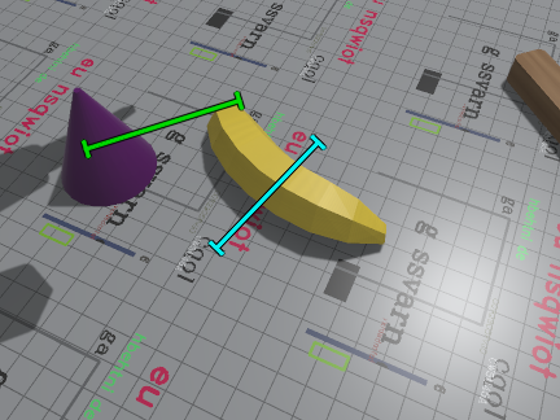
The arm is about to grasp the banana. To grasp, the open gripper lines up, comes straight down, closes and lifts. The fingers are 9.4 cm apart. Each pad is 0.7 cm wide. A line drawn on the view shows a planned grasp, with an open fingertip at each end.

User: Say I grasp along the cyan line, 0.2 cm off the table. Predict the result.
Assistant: It's held firmly, and lifts cleanly.
